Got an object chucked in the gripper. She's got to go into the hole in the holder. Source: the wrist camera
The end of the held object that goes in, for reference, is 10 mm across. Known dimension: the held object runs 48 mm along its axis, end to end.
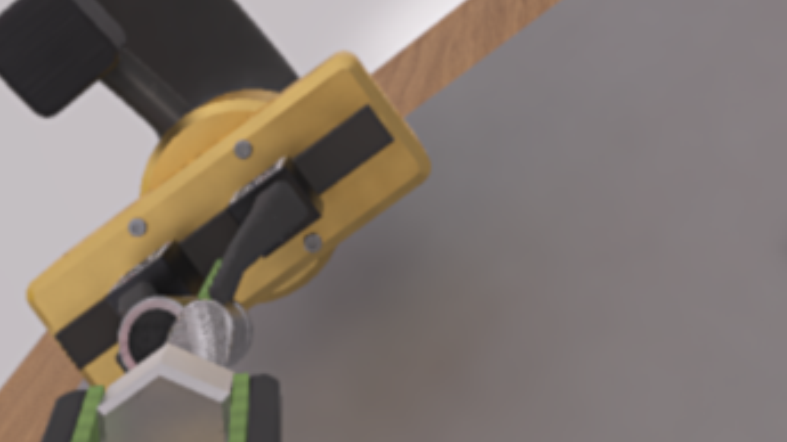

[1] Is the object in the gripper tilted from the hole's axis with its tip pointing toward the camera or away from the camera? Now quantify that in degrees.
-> away, 13°

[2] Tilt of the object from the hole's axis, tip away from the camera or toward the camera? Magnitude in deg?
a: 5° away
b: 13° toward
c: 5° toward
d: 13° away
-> d

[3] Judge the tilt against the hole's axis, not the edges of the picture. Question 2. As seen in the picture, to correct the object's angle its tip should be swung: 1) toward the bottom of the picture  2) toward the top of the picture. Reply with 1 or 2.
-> 1

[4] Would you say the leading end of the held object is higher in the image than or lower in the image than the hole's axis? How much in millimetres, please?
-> higher, 0.9 mm

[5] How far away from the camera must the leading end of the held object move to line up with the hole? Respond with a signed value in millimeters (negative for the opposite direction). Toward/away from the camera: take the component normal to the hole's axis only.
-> 9.4
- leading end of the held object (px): (204, 328)
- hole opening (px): (156, 340)
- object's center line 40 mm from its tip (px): (174, 416)
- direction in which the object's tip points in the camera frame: [-0.03, 0.01, 1.00]
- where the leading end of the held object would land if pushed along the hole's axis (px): (208, 328)
